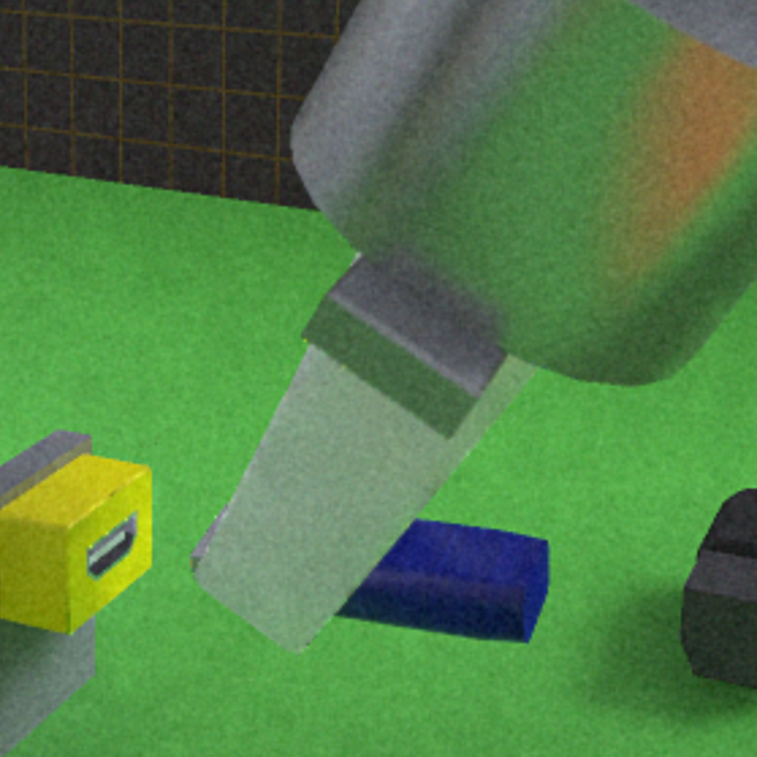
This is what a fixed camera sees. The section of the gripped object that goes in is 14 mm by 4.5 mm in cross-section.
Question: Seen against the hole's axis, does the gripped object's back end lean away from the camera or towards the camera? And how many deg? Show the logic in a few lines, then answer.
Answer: If it were straight, the gripped object would be seen about 67° from end-on
It's seen about 69° from end-on
Its back end leans 69 - 67 = 2° away from the camera, so its tip points towards the camera
So: Away, 2°
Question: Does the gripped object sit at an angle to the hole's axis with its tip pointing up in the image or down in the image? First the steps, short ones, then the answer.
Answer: Tip at (208, 542)
30 mm back along its center line: (416, 573)
If it were straight, that would be at (413, 585)
The difference has a component of 12.7 px up in the image
At about 7.59 px/mm, that's 12.7 / 7.59 = 1.7 mm
Its back end leans asin(1.7 / 30) = 3° that way, so its tip points down in the image
So: Down
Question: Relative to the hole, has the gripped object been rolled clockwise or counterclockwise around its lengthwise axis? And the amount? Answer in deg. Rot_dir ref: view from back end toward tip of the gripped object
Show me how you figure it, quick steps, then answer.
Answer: Across its tip, its midline runs from (207, 528) to (210, 555)
Matched to the hole, that would run from (208, 527) to (209, 557)
So it's rolled about 10° counterclockwise
So: Counterclockwise, 10°
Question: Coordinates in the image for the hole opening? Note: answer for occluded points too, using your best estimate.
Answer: (112, 548)
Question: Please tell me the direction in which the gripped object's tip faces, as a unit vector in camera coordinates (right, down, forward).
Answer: [-0.90, -0.06, 0.44]
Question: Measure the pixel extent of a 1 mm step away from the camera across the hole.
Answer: 3.0
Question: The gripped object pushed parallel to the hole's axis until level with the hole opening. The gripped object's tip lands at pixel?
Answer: (110, 521)
